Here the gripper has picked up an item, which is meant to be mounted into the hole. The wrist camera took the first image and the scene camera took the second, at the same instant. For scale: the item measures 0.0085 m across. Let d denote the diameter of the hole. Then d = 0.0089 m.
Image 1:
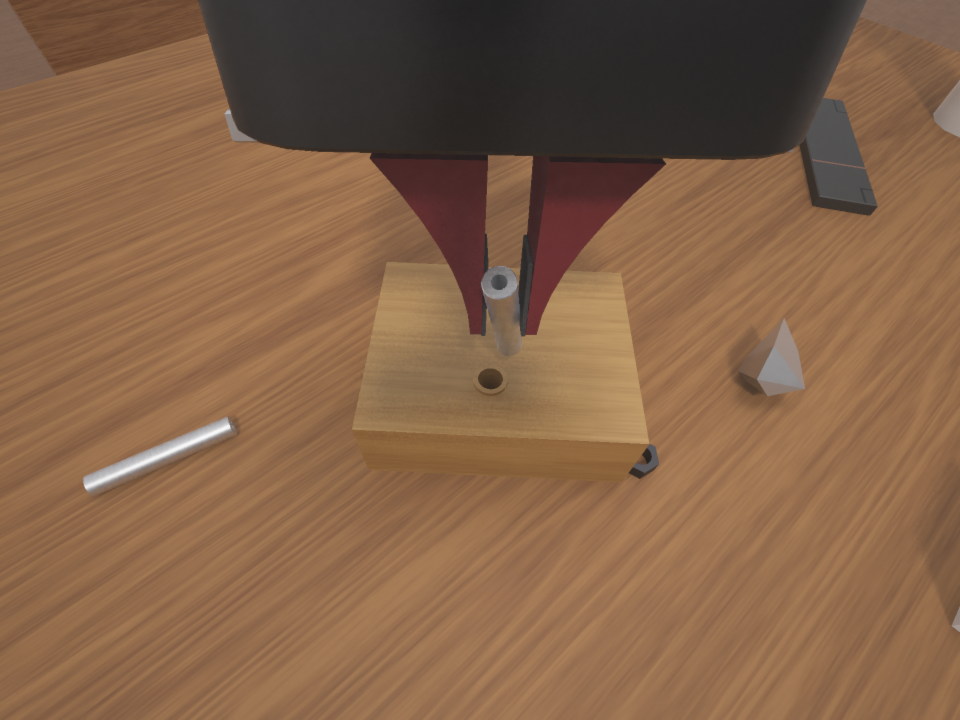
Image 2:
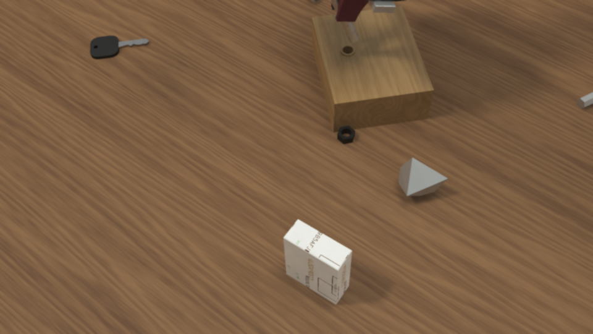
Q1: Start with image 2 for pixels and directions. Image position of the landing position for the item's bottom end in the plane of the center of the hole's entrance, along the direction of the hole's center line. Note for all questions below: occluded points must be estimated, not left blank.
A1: [353, 54]

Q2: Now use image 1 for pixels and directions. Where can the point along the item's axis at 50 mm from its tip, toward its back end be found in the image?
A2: [499, 285]

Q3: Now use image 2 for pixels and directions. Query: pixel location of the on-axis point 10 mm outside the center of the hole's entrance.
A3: [348, 40]

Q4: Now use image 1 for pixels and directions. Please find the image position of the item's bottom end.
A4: [509, 344]

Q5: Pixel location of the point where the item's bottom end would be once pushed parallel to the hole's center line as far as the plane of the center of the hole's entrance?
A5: [505, 371]

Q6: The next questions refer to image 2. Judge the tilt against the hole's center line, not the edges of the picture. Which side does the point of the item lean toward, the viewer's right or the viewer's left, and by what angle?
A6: The viewer's right, 21°

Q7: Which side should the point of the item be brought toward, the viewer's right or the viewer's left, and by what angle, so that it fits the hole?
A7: The viewer's left, 21°

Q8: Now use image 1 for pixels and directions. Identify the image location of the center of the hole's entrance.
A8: [490, 378]

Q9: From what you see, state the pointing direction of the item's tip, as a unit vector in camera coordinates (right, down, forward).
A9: [0.10, 0.25, 0.96]

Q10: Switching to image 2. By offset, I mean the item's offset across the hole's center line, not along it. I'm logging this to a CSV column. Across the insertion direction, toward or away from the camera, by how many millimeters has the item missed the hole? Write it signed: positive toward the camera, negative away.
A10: 5

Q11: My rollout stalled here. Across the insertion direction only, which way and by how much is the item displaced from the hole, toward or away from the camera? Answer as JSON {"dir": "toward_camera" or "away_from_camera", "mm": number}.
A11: {"dir": "toward_camera", "mm": 5}

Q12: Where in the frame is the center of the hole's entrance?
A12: [347, 49]

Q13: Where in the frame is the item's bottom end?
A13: [354, 38]

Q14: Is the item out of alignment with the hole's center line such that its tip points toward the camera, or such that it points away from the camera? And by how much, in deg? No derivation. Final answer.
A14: Toward, 2°

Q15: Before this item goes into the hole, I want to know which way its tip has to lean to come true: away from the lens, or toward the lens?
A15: Away from the lens

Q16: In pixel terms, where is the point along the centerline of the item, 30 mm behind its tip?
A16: [341, 10]

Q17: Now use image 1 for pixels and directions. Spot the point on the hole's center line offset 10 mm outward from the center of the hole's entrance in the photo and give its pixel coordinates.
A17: [491, 362]

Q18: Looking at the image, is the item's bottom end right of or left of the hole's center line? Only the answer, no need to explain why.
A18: Right

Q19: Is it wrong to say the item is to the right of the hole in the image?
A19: No

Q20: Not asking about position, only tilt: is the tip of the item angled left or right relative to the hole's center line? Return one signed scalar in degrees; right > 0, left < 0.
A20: 5

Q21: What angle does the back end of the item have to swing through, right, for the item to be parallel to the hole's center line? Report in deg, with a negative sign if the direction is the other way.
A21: 5
